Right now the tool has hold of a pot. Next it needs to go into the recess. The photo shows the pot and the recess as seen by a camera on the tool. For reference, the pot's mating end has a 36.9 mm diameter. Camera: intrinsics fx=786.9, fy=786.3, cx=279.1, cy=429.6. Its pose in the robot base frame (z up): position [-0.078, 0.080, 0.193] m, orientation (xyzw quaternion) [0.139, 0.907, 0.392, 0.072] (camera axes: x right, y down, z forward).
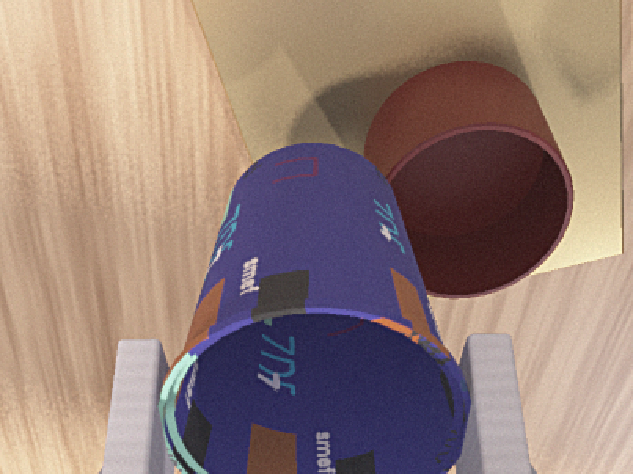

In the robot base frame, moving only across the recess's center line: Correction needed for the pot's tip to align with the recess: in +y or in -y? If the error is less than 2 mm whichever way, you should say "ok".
+y
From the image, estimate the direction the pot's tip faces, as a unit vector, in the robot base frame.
[0.00, 0.00, -1.00]
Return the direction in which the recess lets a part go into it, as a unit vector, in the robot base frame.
[0.00, 0.00, -1.00]
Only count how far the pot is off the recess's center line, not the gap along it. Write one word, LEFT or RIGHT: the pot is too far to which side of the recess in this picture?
LEFT
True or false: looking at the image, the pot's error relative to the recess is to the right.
False
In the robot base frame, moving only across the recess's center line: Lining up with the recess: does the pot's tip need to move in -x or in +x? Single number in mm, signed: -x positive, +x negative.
32.7
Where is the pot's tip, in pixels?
(311, 224)
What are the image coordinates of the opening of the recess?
(470, 219)
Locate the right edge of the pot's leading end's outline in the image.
(397, 208)
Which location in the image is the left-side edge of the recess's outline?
(377, 236)
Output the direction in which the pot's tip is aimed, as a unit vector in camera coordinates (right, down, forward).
[0.02, -0.73, 0.68]
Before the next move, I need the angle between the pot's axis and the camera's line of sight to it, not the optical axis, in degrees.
32 degrees
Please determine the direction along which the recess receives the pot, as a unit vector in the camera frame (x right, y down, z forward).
[0.02, -0.73, 0.68]
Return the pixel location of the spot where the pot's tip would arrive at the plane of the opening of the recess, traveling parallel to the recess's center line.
(311, 221)
